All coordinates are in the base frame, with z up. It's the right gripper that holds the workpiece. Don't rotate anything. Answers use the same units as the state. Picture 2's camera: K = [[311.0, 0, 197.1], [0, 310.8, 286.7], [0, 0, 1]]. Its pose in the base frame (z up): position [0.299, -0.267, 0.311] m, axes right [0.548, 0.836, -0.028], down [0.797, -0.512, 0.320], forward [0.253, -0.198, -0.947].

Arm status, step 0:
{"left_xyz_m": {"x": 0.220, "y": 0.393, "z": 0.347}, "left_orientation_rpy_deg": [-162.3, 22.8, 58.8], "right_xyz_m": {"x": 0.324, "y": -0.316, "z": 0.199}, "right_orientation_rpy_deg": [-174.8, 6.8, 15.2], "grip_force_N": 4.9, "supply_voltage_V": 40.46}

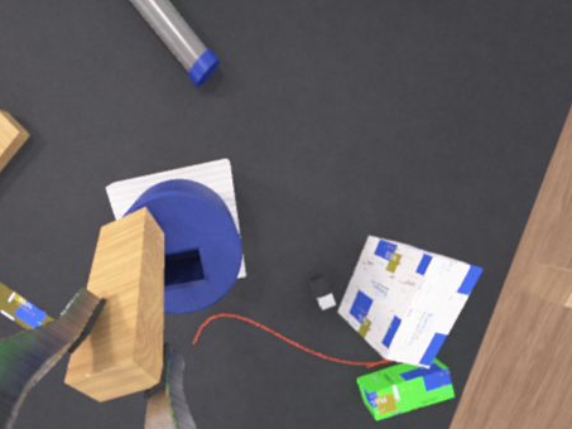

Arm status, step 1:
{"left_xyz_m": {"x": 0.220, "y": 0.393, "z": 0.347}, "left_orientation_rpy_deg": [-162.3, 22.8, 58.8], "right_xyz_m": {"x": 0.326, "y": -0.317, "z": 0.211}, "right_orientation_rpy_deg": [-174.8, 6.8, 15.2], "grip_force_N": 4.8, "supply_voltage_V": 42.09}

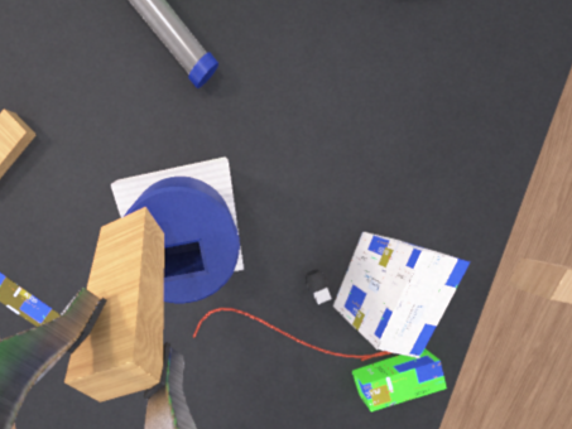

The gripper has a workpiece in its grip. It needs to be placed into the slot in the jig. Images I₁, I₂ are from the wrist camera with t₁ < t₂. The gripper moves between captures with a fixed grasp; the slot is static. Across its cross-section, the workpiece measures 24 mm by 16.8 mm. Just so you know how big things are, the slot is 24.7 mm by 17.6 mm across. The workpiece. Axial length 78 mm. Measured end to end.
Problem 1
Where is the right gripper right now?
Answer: {"x": 0.326, "y": -0.317, "z": 0.211}
